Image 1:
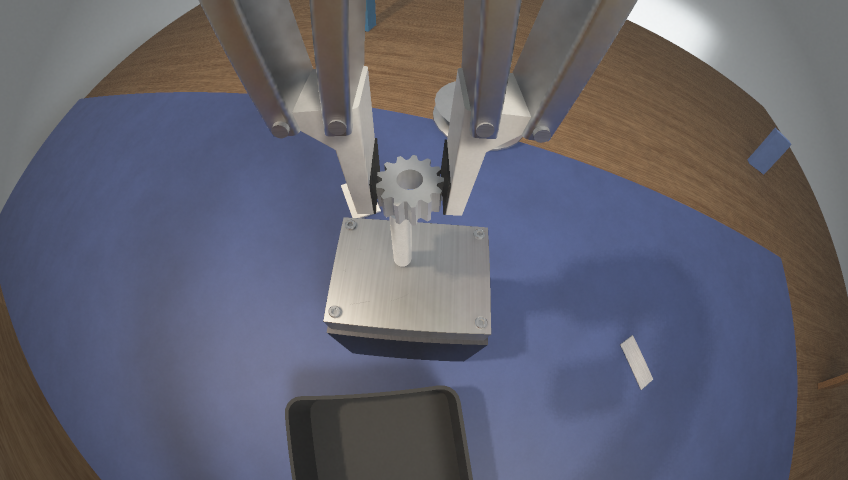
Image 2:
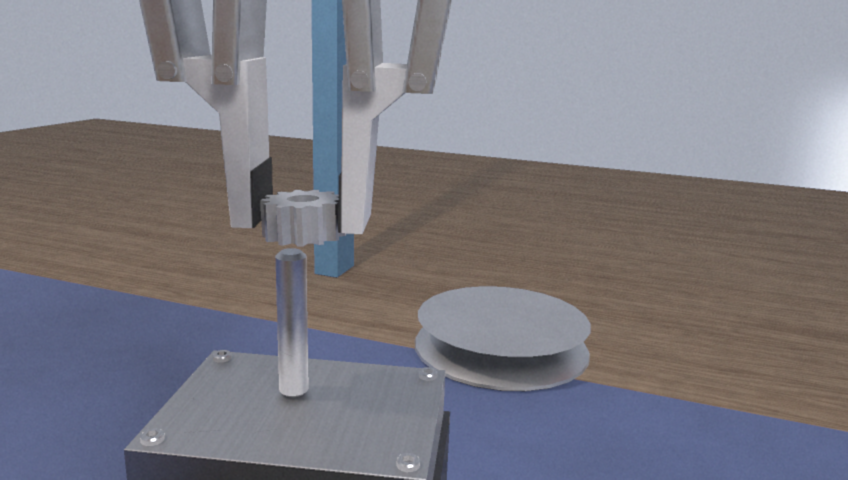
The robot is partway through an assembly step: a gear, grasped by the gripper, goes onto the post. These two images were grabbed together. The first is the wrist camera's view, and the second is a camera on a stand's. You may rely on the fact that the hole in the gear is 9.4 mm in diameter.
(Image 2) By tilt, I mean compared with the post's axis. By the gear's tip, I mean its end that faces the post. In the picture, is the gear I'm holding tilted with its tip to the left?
No

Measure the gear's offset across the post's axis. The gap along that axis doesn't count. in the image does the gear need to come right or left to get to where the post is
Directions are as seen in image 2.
left
